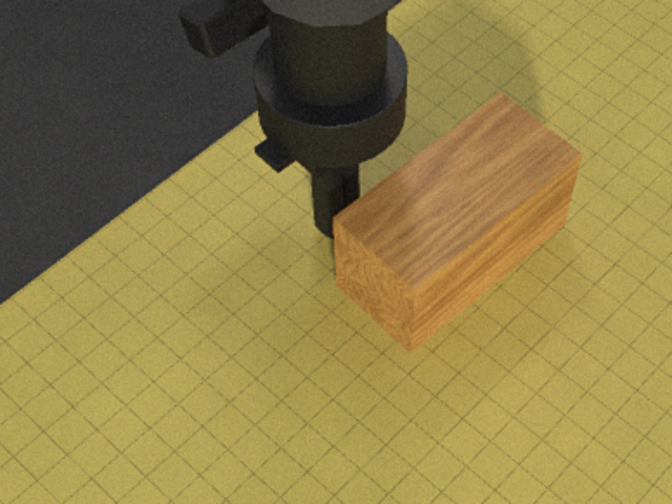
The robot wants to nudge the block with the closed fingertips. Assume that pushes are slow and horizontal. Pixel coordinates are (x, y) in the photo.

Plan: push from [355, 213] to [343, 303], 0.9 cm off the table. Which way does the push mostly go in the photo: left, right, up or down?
down

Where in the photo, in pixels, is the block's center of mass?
[456, 221]

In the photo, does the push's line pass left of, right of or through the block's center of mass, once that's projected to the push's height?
Left of it

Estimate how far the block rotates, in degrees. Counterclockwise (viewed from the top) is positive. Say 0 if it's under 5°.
16
